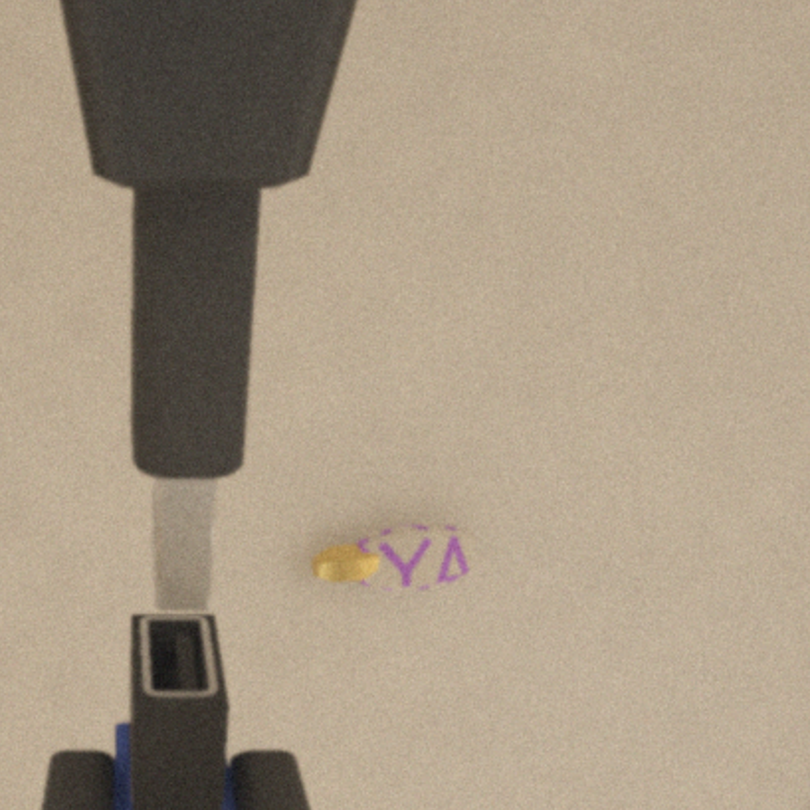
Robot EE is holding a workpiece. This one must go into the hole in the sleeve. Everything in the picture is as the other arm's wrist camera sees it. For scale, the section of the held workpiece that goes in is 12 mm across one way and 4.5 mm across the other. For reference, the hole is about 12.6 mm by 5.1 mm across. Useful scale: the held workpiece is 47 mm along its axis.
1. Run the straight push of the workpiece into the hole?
Yes. It's lined up and straight, so push it straight in.
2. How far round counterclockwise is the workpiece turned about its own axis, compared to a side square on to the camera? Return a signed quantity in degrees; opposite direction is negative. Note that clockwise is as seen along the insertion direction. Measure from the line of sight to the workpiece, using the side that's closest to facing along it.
3.9
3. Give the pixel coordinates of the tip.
[179, 578]
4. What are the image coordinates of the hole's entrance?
[177, 653]
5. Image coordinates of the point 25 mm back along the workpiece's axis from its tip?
[190, 280]
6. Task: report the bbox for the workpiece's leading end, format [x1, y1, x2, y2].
[151, 547, 211, 612]
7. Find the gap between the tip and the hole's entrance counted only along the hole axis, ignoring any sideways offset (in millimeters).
7.6 mm
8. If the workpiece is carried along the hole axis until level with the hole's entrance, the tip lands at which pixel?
[177, 653]
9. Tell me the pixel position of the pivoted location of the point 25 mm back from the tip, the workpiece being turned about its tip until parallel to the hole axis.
[190, 280]
